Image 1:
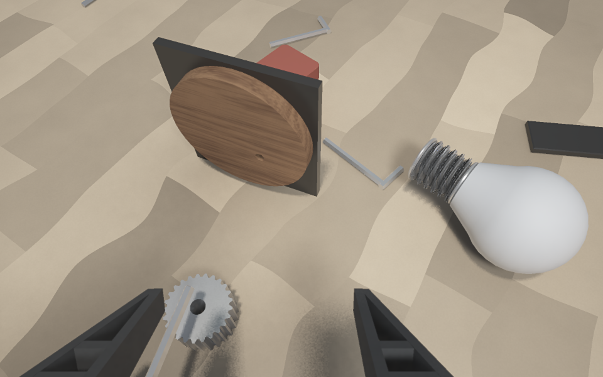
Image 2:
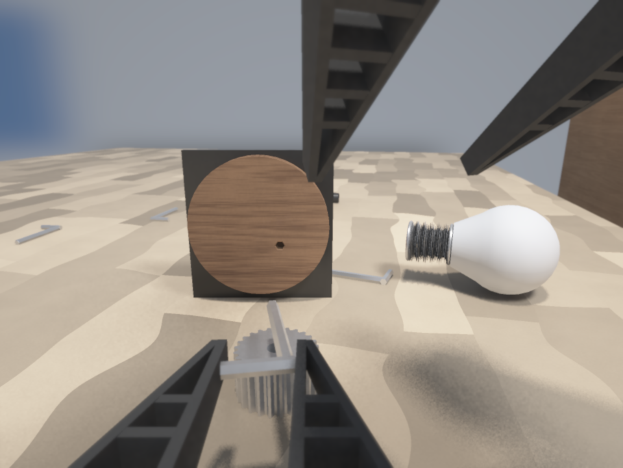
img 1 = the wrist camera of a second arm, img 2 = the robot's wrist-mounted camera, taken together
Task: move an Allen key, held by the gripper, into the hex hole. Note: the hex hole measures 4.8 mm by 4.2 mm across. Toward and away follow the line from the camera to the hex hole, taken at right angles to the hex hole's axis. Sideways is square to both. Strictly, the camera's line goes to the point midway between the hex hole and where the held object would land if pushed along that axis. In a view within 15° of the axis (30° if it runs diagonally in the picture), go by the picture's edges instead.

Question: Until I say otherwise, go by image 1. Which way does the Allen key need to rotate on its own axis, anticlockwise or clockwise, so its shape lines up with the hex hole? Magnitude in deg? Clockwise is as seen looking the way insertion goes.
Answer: Hard to tell from this view: somewhere between 14° clockwise and 16° anticlockwise. I'd look again from closer, or from another side.
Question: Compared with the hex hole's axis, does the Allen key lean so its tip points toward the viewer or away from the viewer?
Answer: Away
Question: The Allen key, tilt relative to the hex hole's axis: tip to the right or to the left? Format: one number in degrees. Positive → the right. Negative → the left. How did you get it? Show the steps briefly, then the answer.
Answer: Tip at (189, 287)
30 mm back along its center line: (158, 360)
If it were straight, that would be at (149, 358)
The difference has a component of 8.9 px to the right
At about 2.67 px/mm, that's 8.9 / 2.67 = 3.3 mm
Its rear end leans asin(3.3 / 30) = 6° that way, so its tip points to the left
Answer: -6
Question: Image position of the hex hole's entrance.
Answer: (259, 157)
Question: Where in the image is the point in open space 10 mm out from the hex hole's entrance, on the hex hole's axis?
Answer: (250, 172)
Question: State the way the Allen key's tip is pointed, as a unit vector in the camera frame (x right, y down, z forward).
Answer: [0.21, -0.76, 0.62]
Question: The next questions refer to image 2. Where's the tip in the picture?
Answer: (272, 305)
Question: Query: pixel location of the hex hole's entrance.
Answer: (279, 245)
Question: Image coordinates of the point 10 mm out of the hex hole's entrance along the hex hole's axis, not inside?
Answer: (278, 251)
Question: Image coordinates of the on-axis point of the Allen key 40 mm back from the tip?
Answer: (284, 352)
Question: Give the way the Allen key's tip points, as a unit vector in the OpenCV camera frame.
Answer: [-0.17, -0.16, 0.97]
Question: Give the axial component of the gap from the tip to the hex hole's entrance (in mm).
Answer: 72.6 mm
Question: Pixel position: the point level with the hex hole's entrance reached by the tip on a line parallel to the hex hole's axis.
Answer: (284, 245)
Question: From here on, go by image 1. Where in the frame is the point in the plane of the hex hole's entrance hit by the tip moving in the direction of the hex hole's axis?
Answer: (263, 158)
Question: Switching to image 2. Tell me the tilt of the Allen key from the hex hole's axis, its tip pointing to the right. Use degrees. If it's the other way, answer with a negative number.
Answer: -8
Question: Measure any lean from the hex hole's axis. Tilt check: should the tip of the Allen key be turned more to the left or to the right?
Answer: right
